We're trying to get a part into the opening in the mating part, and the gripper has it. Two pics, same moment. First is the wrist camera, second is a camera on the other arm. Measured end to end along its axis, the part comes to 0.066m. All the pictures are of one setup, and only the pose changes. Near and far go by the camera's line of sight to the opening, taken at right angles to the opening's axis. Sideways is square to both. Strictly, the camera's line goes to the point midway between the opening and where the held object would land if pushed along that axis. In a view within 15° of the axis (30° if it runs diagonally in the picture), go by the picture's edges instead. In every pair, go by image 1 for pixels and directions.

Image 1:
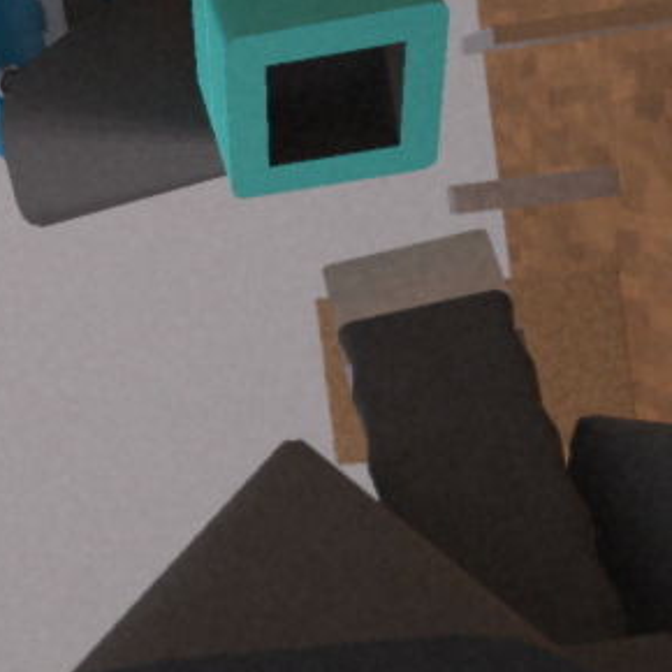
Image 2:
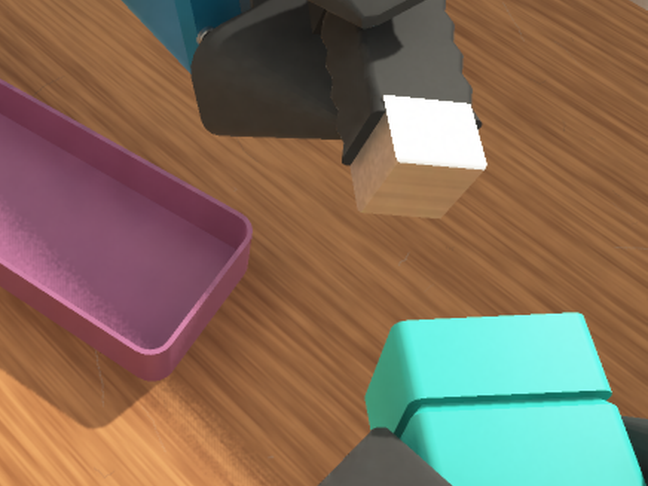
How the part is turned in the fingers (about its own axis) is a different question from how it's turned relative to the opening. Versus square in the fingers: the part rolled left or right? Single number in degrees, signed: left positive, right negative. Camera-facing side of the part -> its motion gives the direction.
+22
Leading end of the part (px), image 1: (415, 295)
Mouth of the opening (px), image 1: (334, 106)

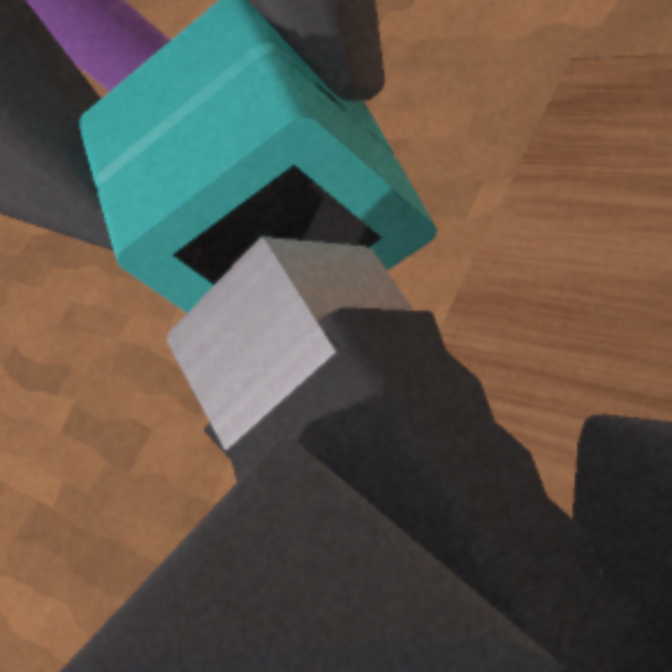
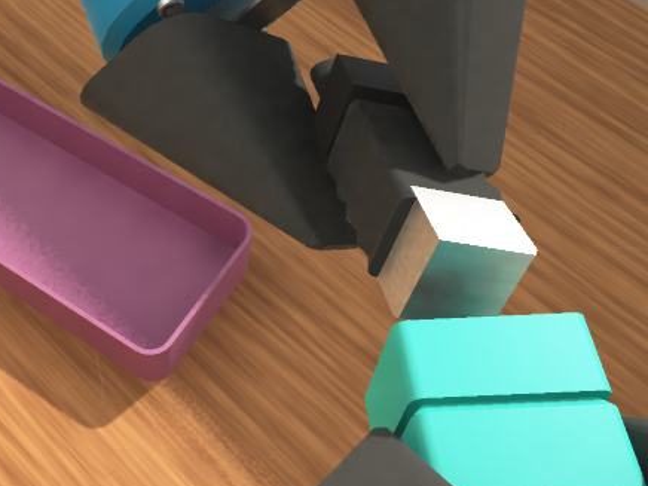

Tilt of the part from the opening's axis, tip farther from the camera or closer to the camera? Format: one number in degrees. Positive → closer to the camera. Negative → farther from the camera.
+16

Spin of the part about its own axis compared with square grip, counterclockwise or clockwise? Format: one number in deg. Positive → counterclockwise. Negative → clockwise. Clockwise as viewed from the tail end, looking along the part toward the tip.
-31
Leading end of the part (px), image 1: (265, 289)
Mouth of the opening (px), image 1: (277, 246)

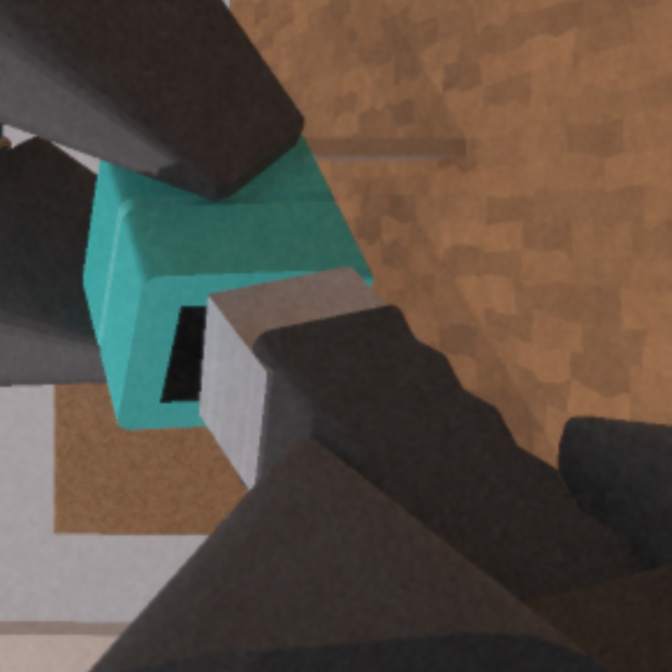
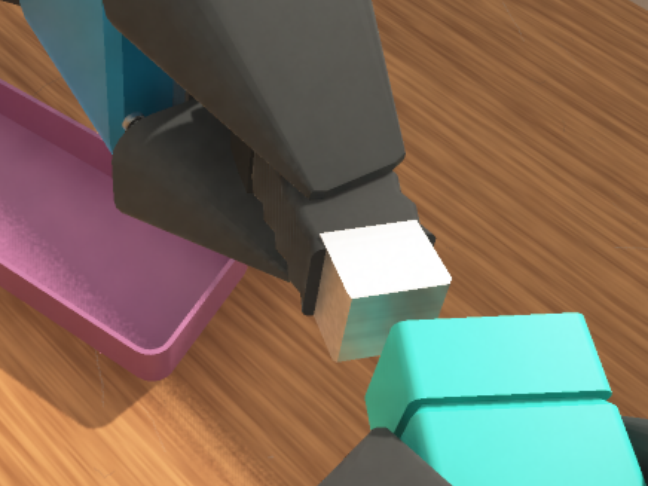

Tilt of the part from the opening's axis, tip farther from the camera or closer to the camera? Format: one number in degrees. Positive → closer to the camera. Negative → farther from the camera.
-5

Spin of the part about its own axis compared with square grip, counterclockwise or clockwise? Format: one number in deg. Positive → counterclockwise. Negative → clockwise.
0
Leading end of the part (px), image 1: (270, 338)
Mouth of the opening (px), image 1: (239, 353)
